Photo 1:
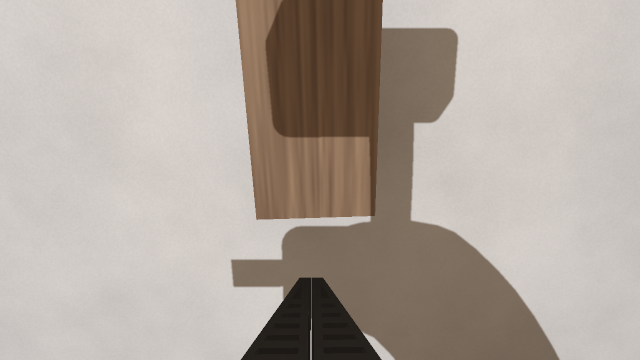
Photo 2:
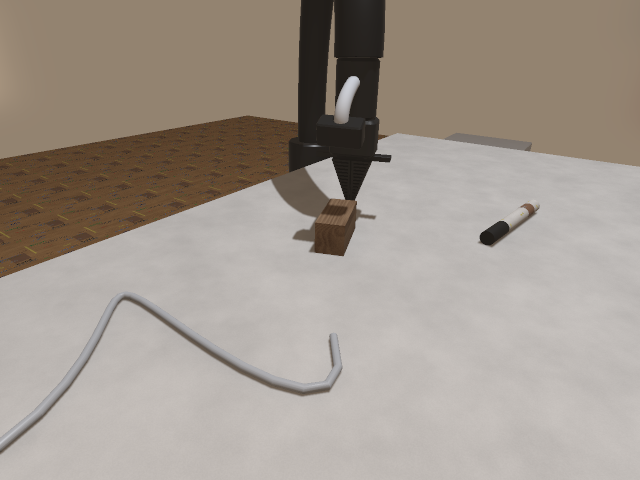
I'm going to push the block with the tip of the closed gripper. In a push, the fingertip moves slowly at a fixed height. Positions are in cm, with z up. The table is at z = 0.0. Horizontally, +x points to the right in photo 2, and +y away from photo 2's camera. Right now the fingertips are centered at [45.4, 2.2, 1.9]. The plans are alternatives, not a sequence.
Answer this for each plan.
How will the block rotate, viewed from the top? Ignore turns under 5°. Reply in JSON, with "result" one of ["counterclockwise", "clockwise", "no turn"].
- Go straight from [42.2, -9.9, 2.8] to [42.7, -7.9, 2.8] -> {"result": "no turn"}
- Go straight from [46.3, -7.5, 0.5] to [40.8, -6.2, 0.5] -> {"result": "clockwise"}
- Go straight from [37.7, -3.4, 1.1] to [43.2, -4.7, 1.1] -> {"result": "no turn"}
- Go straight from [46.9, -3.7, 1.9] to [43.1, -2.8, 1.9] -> {"result": "counterclockwise"}
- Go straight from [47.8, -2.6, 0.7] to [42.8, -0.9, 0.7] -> {"result": "counterclockwise"}
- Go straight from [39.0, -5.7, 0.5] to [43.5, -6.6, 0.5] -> {"result": "counterclockwise"}
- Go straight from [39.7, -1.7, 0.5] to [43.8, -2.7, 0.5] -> {"result": "clockwise"}
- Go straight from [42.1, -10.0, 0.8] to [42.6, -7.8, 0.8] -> {"result": "no turn"}
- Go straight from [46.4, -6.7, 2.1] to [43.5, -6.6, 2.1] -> {"result": "clockwise"}
